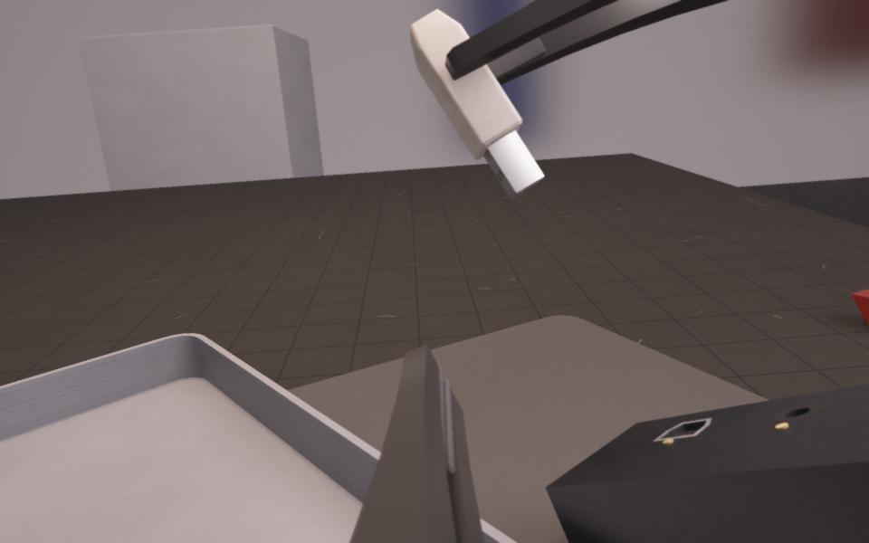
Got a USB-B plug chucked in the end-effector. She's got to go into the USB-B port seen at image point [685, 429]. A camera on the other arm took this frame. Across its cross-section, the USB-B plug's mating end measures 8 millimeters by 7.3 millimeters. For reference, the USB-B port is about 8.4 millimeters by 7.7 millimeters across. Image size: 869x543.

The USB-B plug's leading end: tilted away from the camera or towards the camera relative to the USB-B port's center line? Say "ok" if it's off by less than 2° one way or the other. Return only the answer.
away

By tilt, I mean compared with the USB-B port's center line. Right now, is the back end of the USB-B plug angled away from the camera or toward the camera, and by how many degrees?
Toward the camera, 6 degrees

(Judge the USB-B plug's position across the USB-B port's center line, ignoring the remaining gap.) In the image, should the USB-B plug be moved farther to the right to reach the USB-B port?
Yes

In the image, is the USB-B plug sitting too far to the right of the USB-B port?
No

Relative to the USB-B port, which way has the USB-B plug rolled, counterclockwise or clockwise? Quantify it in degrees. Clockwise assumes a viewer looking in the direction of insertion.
clockwise, 36°

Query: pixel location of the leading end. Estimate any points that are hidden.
[528, 188]

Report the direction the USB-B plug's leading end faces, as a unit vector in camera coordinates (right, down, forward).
[0.53, 0.84, -0.04]

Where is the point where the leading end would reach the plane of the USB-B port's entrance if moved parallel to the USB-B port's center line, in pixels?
[643, 446]
